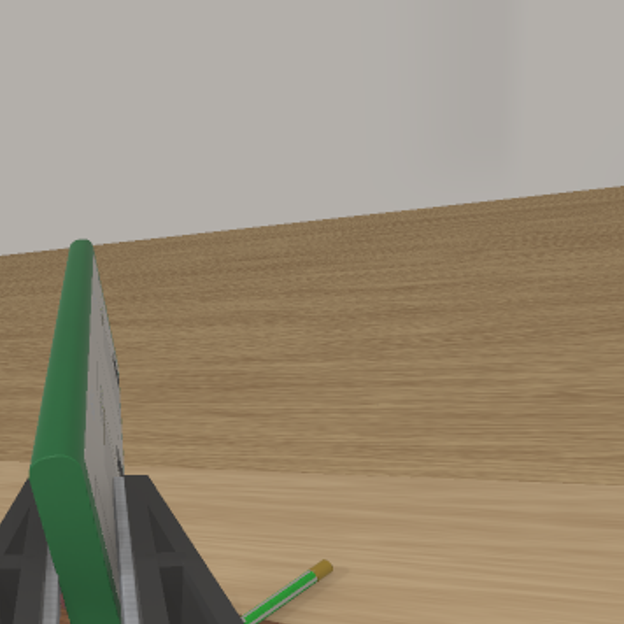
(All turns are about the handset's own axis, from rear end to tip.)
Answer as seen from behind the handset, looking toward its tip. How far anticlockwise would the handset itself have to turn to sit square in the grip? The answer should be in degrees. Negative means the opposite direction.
-11
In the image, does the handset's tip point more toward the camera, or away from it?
Away
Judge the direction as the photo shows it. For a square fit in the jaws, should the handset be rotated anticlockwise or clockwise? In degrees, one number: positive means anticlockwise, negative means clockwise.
-11
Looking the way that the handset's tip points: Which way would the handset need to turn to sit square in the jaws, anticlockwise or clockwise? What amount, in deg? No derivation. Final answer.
11° clockwise
